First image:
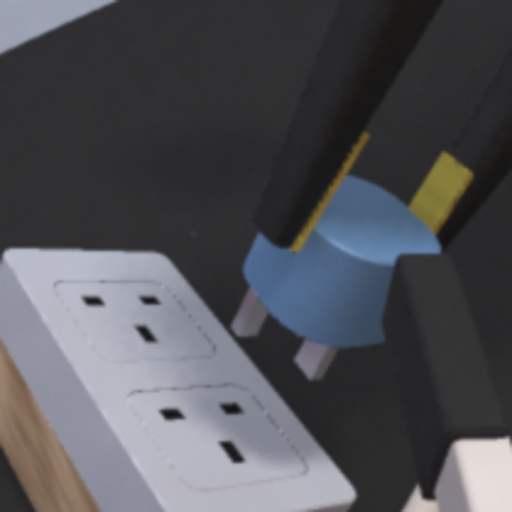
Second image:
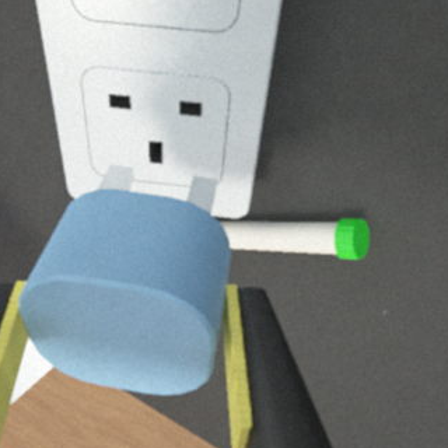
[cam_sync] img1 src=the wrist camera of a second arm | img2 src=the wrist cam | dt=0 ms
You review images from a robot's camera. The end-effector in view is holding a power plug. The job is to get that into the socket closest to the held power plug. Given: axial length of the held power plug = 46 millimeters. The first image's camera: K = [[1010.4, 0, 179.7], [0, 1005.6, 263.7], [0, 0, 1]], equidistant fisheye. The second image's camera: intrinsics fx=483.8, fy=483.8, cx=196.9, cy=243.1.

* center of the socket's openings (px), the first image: [218, 433]
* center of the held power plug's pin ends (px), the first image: [292, 352]
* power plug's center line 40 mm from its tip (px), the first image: [354, 234]
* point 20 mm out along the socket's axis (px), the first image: [246, 381]
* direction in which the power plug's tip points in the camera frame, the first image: [-0.33, 0.79, 0.51]
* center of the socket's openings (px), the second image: [155, 132]
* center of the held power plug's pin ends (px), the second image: [163, 204]
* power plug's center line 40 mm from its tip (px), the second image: [124, 321]
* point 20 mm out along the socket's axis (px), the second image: [143, 167]
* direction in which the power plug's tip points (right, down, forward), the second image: [0.16, -0.69, 0.70]
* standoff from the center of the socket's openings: 32.3 mm
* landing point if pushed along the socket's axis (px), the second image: [180, 142]
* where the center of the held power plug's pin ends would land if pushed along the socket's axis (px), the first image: [245, 437]
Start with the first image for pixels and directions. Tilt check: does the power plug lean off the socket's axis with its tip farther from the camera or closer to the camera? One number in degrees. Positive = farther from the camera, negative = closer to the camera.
3.3
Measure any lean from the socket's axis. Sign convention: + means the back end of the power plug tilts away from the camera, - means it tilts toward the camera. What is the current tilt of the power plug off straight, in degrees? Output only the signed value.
-3.3
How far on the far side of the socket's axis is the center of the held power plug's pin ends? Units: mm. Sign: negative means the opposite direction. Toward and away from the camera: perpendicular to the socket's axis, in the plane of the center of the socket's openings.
4.5
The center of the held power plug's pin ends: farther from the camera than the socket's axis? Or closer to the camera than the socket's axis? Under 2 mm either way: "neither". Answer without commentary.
farther
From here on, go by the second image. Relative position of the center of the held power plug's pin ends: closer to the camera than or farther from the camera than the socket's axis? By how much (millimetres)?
farther, 0.6 mm
